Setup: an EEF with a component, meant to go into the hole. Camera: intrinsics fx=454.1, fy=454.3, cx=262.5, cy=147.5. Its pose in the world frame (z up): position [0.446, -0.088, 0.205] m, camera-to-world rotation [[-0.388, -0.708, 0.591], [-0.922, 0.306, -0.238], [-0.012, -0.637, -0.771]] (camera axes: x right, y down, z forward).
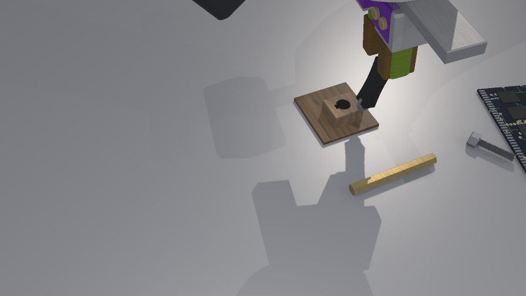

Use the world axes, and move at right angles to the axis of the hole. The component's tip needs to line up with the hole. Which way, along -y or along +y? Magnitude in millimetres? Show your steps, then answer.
Move right ≈ -11.1 mm, along [-0.61, -0.79, 0.00]
Move to the far side ≈ 1.7 mm, along [0.79, -0.61, 0.00]
y: -11.1 × -0.79 + 1.7 × -0.61 = 7.7 mm
Answer: 7.7 mm +y

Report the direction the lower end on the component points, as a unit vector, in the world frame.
[0.07, 0.20, -0.98]

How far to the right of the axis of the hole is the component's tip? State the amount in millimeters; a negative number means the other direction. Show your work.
Lower end at (361, 109), hole at (343, 104)
Gap along the axis ≈ 0.6 mm
Pushed straight in, it lands at (361, 109)
Its miss has a component of 18.9 px right
Scale that way ≈ 1.7 px/mm
Offset = 18.9 / 1.7 = 11.1 mm
Answer: 11.1

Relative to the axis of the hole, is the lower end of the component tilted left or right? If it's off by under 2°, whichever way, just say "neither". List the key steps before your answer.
Lower end at (361, 109)
20 mm back along its center line: (374, 83)
If it were straight, that would be at (367, 83)
The difference has a component of 7.3 px right
At about 1.83 px/mm, that's 7.3 / 1.83 = 4.0 mm
Its top leans asin(4.0 / 20) = 12° that way, so its lower end points left
Answer: Left

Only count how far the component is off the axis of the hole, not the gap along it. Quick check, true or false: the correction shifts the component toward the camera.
False

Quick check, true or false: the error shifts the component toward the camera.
True

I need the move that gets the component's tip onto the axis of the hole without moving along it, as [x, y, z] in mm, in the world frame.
[8.2, 7.7, 0.0]

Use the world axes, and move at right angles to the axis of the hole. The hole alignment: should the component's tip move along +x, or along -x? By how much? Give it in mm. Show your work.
Move right ≈ -11.1 mm, along [-0.61, -0.79, 0.00]
Move to the far side ≈ 1.7 mm, along [0.79, -0.61, 0.00]
x: -11.1 × -0.61 + 1.7 × 0.79 = 8.1 mm
Answer: 8.1 mm +x
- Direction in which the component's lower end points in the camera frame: [-0.20, 0.64, 0.75]
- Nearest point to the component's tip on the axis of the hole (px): (343, 103)
